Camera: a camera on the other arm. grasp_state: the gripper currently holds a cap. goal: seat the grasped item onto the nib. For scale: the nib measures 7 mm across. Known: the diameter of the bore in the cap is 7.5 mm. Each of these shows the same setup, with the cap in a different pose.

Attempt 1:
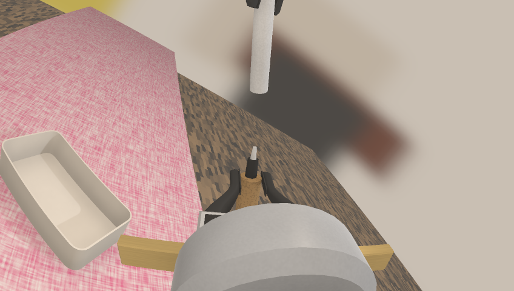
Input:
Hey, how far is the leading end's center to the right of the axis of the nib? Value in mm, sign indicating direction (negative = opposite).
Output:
-2.2
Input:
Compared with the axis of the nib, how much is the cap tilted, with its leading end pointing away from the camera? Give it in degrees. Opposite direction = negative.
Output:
17
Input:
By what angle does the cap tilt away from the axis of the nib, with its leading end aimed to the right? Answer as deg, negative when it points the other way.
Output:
4
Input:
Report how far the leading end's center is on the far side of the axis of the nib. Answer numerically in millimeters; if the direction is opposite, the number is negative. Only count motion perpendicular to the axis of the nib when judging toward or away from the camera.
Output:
1.7
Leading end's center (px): (258, 90)
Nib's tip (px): (254, 146)
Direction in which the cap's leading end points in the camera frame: [-0.06, 0.82, 0.57]

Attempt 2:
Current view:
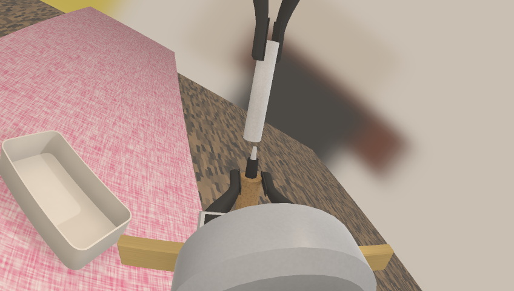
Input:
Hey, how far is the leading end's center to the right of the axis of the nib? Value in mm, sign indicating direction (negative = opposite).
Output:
-2.2
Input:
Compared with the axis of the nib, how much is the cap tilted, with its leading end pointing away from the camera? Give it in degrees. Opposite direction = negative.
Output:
0
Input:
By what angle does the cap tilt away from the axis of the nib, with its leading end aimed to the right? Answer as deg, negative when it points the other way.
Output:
-2
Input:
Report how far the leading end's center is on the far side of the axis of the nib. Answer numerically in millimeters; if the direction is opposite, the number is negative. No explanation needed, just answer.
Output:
-2.8
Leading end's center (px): (251, 139)
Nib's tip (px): (254, 146)
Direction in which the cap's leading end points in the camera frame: [-0.18, 0.94, 0.30]
